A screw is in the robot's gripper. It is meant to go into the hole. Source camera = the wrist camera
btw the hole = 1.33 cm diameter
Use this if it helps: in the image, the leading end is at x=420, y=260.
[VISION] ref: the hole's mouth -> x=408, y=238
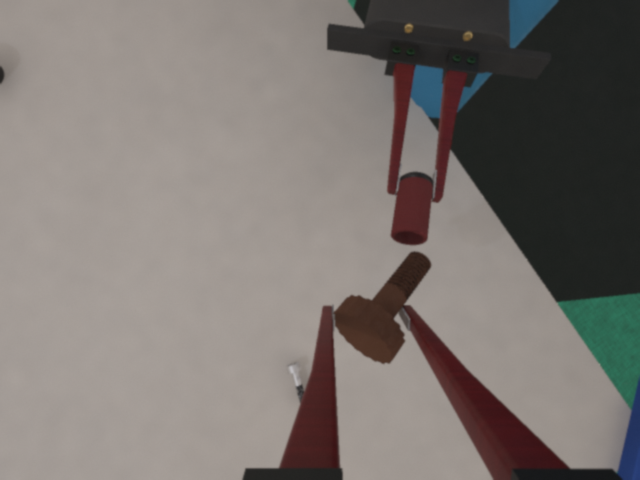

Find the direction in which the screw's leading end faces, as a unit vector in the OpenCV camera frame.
[0.64, -0.61, 0.48]

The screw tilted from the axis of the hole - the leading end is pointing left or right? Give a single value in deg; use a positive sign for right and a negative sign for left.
24

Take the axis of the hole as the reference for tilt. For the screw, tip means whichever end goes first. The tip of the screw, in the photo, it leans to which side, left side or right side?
right

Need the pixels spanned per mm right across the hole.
2.2

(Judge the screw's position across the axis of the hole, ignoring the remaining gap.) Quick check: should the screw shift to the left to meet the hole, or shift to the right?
It should shift to the left.

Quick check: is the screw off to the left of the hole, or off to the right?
It's off to the right.

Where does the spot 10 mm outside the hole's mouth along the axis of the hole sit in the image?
x=406, y=258

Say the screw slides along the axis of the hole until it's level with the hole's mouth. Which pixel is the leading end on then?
x=421, y=245

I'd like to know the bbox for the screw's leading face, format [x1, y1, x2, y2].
[408, 250, 431, 269]

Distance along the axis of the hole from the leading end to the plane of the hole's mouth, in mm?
7.7 mm

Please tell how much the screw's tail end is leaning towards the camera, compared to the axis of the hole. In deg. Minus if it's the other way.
19

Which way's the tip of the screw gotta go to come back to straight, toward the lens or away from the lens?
Toward

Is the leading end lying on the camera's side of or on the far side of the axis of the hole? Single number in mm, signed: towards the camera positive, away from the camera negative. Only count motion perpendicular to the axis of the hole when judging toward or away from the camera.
-6.7

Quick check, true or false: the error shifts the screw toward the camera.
False

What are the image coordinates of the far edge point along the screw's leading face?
x=417, y=267

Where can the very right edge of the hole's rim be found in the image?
x=423, y=239

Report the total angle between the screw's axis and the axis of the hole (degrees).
30°
